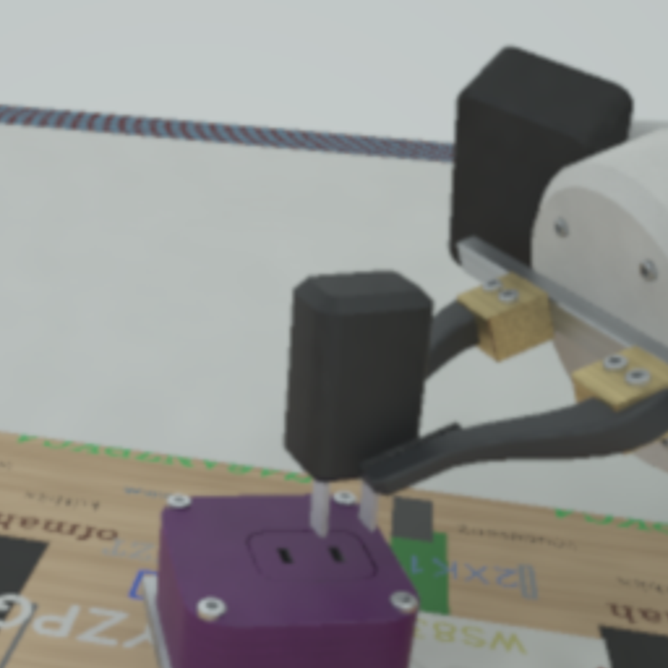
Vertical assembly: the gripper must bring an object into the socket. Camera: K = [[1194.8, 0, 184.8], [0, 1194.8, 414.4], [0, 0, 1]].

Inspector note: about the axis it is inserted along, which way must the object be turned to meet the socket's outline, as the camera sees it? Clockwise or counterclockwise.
clockwise
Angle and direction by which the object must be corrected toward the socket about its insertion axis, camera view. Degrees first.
8° clockwise
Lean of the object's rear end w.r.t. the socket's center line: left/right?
left
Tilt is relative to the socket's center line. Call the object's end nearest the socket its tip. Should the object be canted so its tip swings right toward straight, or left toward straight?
Left
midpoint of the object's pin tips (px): (342, 528)
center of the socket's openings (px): (310, 554)
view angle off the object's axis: 61°
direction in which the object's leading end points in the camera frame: [-0.02, 0.91, 0.40]
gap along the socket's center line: 8.1 mm
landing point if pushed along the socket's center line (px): (338, 557)
